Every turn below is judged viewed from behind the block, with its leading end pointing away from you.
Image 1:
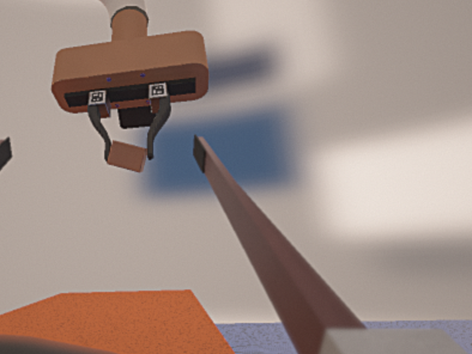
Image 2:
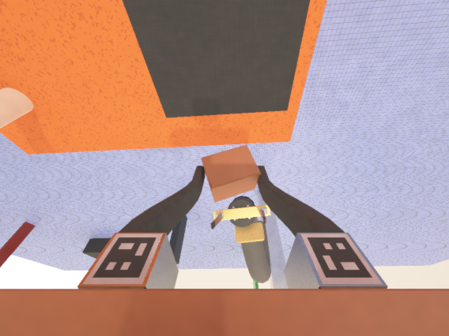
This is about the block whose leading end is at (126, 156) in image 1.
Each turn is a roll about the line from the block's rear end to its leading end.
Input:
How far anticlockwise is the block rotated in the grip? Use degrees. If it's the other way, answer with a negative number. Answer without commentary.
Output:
19.3

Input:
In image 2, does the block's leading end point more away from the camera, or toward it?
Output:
Away

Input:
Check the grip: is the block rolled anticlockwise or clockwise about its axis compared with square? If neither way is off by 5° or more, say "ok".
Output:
Anticlockwise
